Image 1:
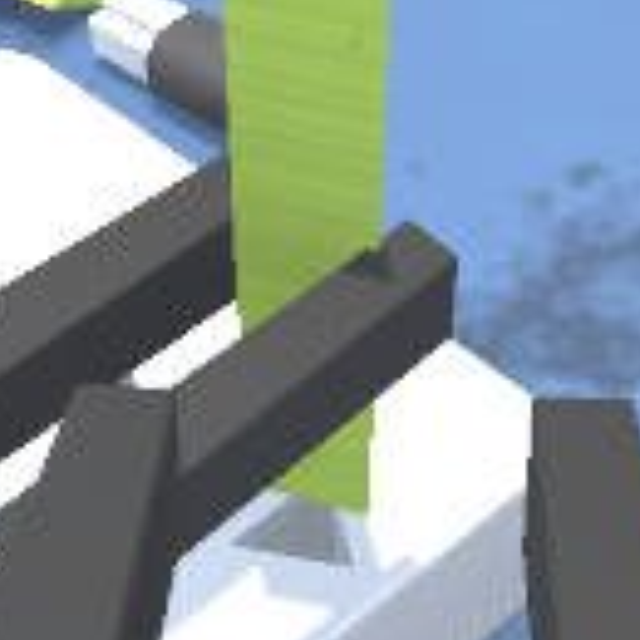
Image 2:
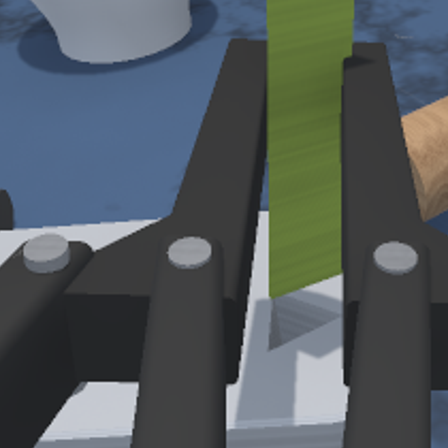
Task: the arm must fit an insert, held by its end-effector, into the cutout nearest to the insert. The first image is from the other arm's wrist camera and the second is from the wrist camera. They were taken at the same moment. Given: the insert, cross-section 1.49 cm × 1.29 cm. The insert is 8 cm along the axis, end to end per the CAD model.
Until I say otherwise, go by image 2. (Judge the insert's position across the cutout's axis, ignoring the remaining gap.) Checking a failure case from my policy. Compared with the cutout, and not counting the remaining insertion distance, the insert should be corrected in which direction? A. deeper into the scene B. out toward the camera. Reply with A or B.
B
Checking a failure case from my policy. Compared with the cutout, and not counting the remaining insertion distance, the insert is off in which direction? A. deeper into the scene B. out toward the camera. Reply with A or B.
A
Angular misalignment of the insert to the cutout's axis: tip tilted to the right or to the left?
left
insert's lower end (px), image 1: (318, 472)
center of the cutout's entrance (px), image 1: (302, 527)
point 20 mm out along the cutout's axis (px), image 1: (286, 414)
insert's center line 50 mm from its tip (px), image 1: (319, 169)
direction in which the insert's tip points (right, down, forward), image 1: [-0.04, 0.58, 0.82]
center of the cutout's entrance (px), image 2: (294, 318)
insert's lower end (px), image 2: (295, 273)
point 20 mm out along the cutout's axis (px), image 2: (281, 233)
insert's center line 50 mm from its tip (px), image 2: (298, 27)
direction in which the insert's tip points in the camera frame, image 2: [-0.03, 0.88, 0.48]
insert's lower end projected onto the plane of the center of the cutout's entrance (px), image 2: (300, 308)
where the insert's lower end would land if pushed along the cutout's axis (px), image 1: (324, 519)
